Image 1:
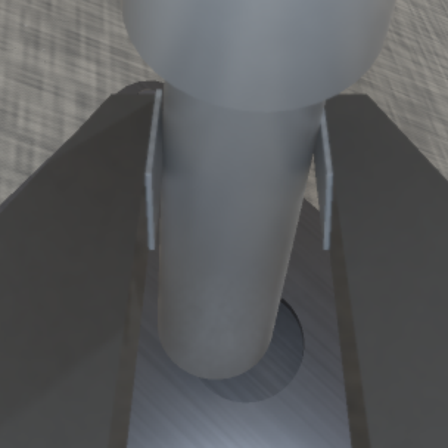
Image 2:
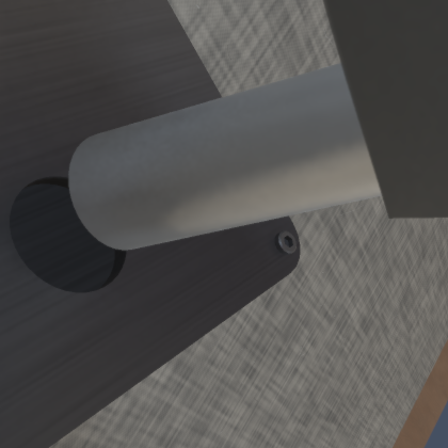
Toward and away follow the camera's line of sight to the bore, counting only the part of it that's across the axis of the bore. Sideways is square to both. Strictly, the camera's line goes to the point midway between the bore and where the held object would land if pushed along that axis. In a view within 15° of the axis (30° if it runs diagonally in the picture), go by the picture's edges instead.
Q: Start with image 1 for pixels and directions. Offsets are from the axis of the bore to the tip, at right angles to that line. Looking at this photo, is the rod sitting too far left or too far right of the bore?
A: It's sitting too far left.
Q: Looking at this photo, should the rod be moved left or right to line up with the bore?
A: It should be moved right.
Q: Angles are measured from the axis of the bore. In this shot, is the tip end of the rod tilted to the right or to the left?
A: It's tilted to the left.
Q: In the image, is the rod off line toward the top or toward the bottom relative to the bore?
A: Toward the top
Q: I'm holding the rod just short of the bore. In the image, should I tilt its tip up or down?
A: Up
